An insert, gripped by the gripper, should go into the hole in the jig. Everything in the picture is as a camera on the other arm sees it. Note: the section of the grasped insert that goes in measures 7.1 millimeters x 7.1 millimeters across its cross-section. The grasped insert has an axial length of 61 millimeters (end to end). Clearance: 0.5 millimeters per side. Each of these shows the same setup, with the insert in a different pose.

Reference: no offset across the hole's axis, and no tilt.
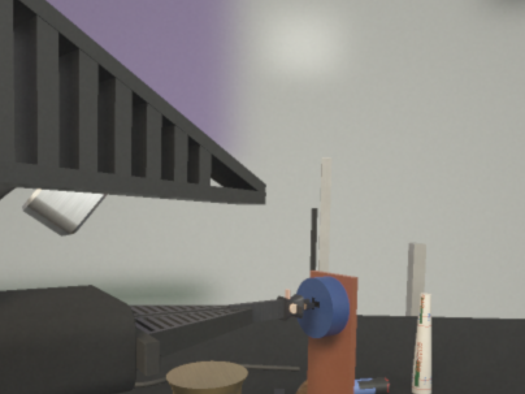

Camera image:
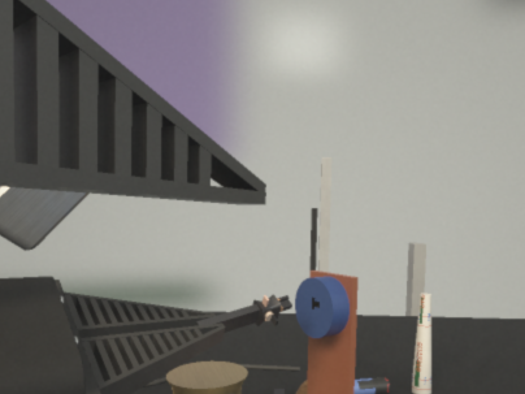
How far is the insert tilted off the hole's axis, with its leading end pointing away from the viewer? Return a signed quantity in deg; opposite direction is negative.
-3

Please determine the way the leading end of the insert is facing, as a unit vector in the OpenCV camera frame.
[0.79, -0.19, 0.59]

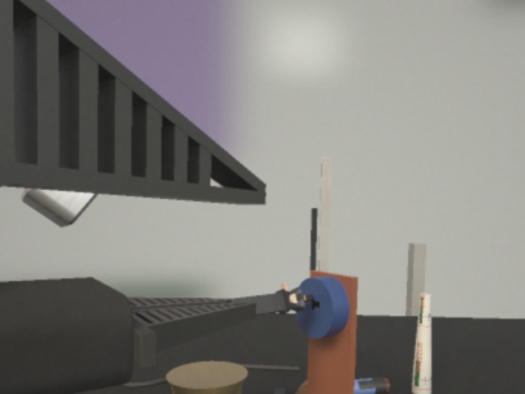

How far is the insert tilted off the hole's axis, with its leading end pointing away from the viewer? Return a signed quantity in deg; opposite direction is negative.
4

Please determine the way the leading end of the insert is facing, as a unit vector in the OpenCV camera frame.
[0.73, -0.04, 0.68]

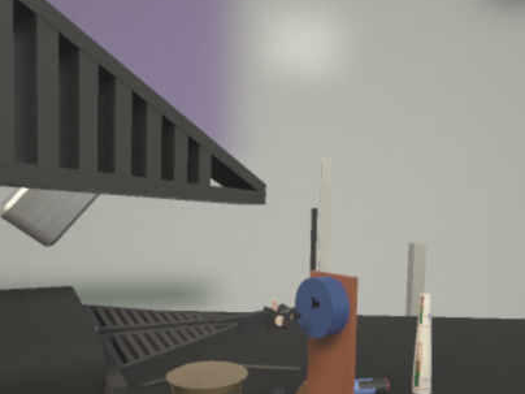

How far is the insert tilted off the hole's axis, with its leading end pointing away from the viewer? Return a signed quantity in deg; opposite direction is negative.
2

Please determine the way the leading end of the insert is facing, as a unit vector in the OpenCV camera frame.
[0.75, -0.05, 0.66]

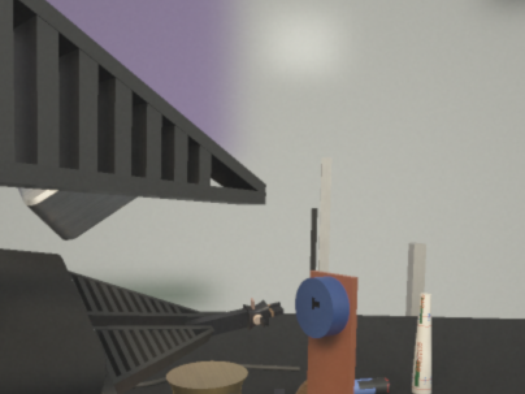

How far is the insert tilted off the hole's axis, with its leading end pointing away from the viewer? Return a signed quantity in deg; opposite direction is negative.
-13

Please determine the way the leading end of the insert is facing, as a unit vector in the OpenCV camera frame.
[0.88, -0.16, 0.44]

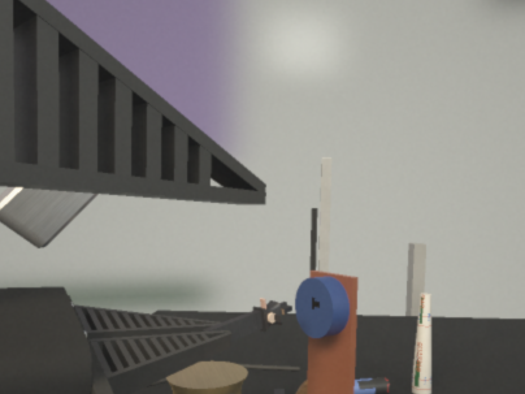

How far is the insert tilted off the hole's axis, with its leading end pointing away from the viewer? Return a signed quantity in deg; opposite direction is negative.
3

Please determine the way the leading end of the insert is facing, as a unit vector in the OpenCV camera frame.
[0.71, -0.22, 0.67]

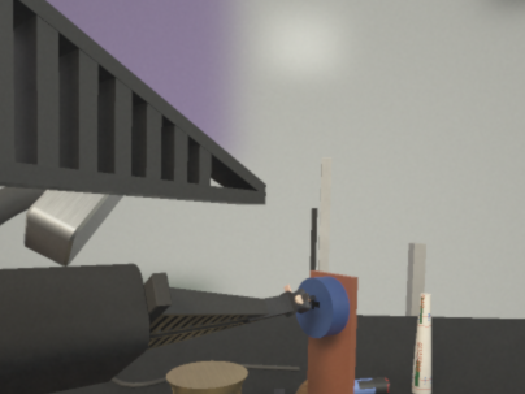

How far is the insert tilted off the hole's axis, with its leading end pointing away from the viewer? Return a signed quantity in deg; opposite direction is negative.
12

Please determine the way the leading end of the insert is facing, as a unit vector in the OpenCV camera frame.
[0.62, -0.05, 0.78]

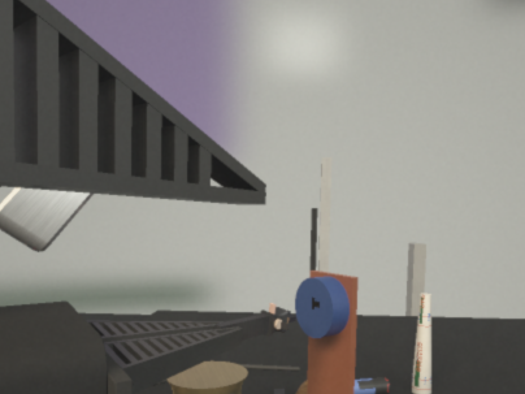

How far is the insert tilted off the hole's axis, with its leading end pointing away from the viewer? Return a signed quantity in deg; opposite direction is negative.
12

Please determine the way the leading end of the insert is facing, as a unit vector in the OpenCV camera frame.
[0.62, -0.05, 0.78]
